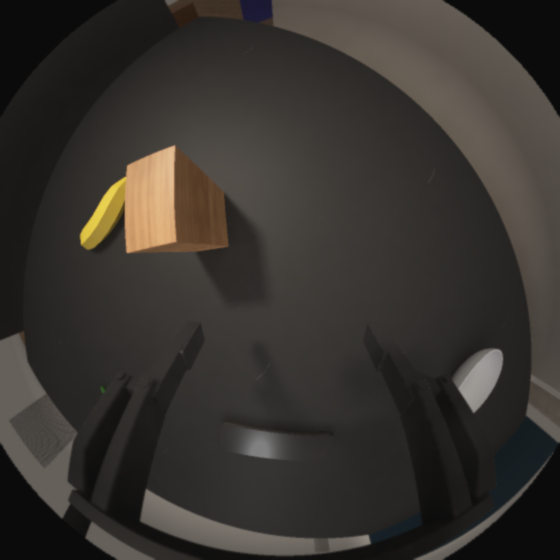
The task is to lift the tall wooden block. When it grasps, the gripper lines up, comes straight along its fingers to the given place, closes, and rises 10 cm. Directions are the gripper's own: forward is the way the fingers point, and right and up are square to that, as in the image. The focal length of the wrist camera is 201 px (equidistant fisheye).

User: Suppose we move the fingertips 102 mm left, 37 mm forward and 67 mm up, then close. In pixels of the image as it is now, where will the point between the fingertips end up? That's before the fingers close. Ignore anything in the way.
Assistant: (144, 217)

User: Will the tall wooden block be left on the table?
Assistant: Yes.

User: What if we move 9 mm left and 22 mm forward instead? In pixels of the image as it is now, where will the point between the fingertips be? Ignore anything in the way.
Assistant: (269, 313)

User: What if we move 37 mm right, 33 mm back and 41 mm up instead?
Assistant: (390, 296)
